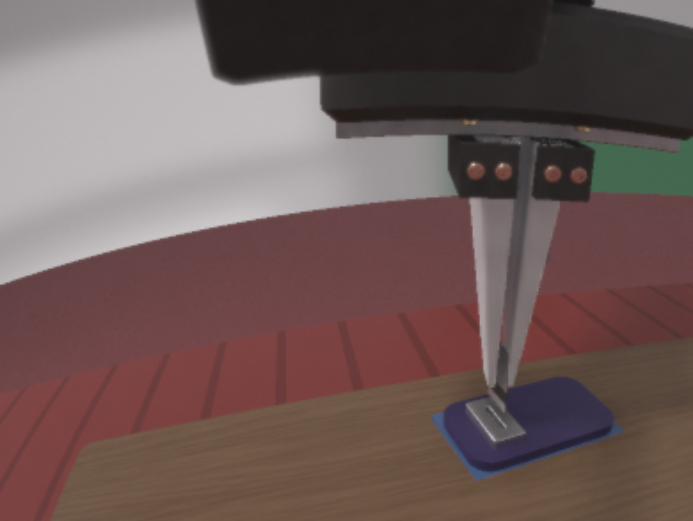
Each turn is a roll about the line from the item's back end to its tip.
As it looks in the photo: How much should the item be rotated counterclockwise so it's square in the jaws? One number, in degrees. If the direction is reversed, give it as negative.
-18.9
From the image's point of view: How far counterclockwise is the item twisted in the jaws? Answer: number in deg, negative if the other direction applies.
18.9
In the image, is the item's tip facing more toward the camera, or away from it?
away
